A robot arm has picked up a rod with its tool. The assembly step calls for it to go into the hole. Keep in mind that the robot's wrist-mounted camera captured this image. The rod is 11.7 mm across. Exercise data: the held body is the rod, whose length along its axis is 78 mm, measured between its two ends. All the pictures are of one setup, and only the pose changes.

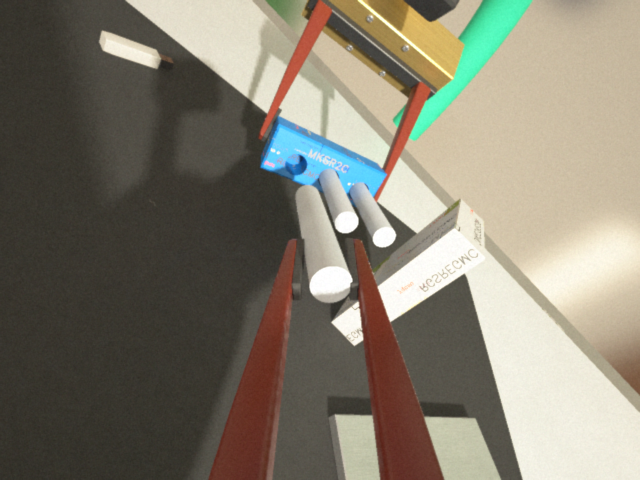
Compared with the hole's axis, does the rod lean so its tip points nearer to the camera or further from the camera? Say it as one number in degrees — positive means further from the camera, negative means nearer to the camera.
7
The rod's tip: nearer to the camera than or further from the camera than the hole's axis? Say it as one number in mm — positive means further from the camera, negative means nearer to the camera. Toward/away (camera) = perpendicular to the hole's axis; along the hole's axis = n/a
-1.4
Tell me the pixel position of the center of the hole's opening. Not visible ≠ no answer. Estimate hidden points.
[296, 164]
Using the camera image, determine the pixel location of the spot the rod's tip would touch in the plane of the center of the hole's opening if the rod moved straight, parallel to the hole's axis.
[299, 161]
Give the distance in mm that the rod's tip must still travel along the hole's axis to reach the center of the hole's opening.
50.8 mm

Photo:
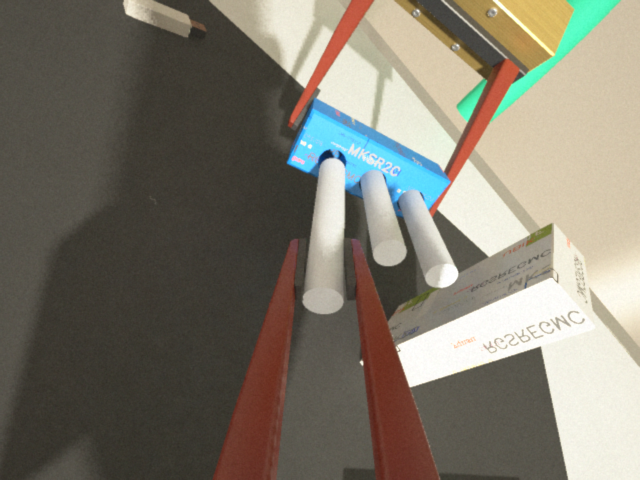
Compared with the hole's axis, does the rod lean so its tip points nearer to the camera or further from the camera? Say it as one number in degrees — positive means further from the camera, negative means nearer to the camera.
-5
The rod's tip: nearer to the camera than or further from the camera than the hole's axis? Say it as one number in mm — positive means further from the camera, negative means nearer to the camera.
0.7
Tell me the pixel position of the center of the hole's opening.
[332, 162]
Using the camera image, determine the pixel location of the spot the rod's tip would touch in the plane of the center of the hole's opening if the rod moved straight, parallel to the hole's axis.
[332, 164]
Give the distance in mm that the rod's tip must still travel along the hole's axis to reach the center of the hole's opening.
6.8 mm

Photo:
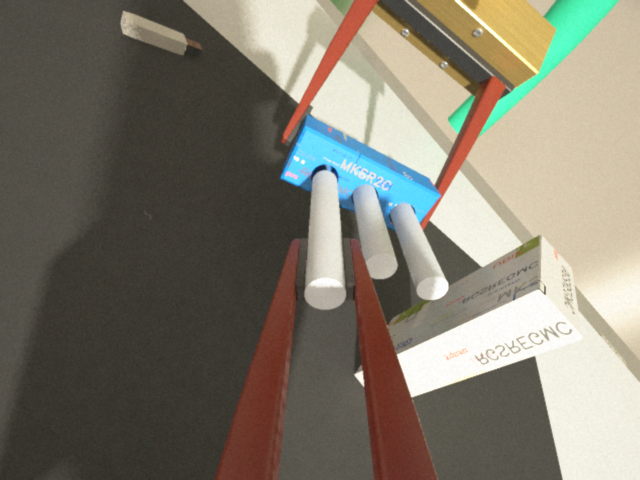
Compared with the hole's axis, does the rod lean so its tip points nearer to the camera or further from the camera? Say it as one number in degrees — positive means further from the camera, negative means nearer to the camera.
0
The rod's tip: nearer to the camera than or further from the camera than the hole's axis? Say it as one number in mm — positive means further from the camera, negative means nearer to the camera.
0.0
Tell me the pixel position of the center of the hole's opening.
[324, 177]
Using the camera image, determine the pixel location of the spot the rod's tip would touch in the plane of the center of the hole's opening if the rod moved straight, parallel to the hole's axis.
[324, 177]
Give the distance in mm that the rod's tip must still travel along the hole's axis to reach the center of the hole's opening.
5.6 mm

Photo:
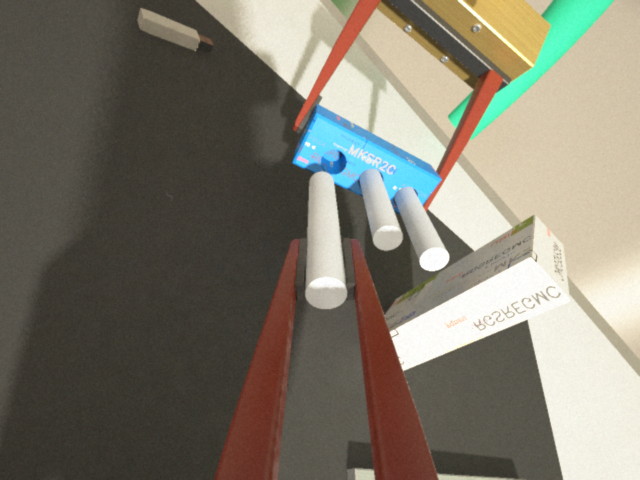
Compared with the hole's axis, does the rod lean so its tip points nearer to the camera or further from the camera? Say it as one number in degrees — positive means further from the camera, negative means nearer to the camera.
1
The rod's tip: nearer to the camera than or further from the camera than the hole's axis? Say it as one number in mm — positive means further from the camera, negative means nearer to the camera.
2.4
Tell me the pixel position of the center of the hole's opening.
[333, 162]
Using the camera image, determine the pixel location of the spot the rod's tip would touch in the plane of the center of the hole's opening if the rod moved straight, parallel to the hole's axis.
[321, 167]
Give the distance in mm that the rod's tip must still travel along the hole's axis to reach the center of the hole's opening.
21.3 mm

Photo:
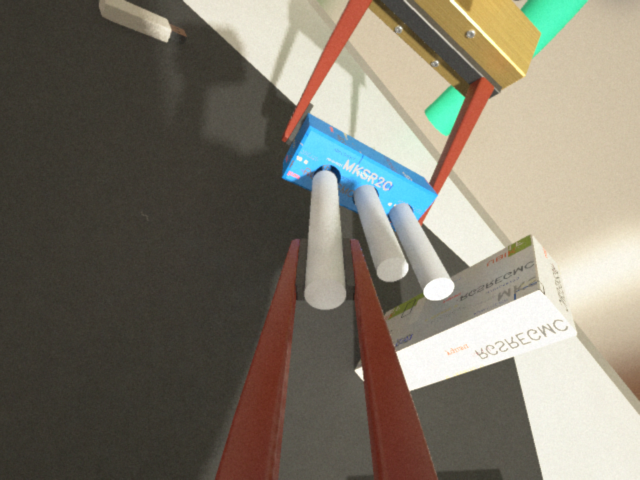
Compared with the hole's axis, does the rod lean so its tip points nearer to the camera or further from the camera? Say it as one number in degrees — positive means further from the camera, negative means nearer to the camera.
3
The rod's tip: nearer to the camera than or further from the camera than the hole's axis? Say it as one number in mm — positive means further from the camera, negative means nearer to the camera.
-0.4
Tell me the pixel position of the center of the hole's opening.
[327, 177]
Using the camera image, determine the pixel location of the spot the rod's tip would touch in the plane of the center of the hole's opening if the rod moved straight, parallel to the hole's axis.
[323, 177]
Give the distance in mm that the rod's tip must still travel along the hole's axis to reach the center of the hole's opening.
5.2 mm

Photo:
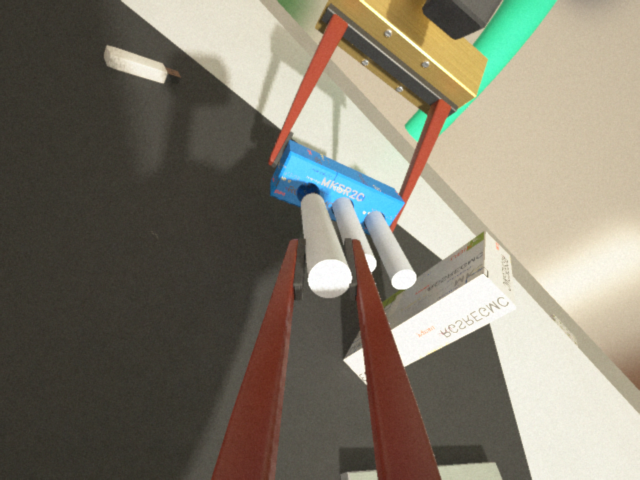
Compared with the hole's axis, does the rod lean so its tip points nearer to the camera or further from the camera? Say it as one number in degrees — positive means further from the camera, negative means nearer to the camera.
12
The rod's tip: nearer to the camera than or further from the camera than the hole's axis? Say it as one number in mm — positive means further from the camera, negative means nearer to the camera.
-6.7
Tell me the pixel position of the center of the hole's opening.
[308, 193]
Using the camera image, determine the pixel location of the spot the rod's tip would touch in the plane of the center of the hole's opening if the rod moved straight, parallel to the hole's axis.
[308, 182]
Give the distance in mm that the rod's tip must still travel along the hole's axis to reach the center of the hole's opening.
28.9 mm

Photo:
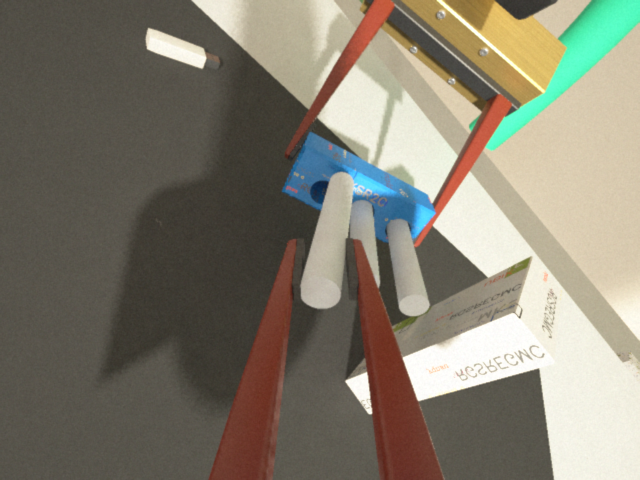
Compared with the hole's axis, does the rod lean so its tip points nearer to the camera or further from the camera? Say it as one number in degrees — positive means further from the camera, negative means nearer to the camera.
0
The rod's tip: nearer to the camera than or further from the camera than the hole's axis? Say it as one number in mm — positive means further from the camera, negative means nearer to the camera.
-10.2
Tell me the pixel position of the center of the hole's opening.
[323, 192]
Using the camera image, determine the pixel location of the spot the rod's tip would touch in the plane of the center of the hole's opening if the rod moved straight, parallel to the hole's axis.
[342, 176]
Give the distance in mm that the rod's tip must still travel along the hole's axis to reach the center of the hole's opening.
9.2 mm

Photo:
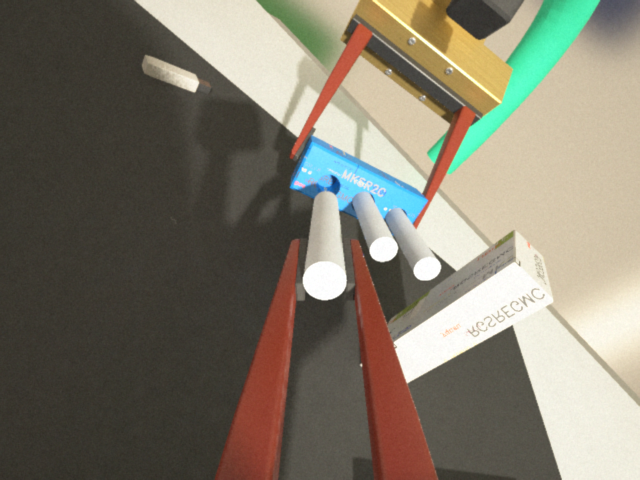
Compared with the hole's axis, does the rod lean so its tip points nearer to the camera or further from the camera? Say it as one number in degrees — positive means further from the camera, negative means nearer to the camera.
5
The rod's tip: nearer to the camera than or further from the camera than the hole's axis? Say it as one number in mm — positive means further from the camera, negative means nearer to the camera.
-1.0
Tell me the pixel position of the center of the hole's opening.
[328, 186]
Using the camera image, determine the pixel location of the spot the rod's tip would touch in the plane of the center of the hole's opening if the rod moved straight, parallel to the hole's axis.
[323, 185]
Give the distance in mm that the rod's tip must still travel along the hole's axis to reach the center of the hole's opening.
28.1 mm
